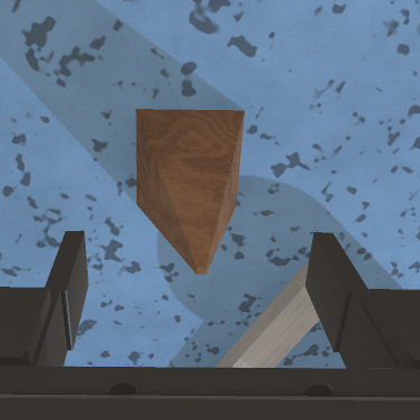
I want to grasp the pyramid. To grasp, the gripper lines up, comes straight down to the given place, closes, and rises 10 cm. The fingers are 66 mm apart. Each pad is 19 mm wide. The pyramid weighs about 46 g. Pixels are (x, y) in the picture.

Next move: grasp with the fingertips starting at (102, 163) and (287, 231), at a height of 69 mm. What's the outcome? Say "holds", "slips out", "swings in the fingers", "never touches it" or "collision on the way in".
slips out
